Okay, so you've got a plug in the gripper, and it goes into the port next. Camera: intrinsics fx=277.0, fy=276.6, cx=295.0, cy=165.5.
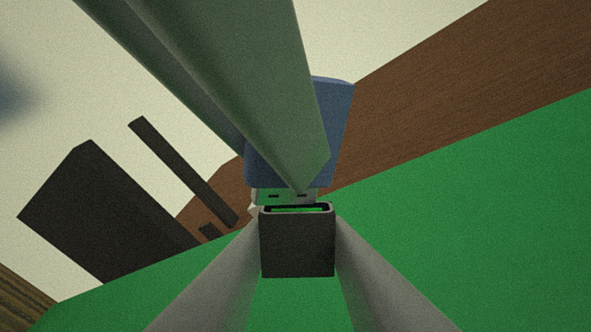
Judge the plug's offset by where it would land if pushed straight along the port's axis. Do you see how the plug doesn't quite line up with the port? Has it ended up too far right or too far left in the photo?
It's ended up too far left.
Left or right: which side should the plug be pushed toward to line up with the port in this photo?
right
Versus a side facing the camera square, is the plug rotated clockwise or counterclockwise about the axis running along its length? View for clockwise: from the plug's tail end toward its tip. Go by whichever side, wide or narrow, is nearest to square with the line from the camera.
Counterclockwise
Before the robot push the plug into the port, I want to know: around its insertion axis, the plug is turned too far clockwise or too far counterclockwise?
Too far counterclockwise
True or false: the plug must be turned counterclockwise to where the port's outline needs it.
False
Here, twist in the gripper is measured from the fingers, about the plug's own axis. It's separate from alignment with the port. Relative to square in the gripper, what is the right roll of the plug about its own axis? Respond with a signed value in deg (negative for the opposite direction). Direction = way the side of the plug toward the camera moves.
-29
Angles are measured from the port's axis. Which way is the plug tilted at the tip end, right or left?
Left
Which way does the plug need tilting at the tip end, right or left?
Right
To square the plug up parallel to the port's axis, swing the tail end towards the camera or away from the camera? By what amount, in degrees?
Away, 9°
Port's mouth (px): [296, 207]
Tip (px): [283, 199]
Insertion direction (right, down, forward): [0.02, 0.96, 0.27]
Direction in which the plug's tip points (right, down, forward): [-0.16, 0.90, 0.41]
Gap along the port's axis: 2.9 mm
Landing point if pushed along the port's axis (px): [283, 208]
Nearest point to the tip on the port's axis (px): [296, 198]
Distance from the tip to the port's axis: 4.2 mm
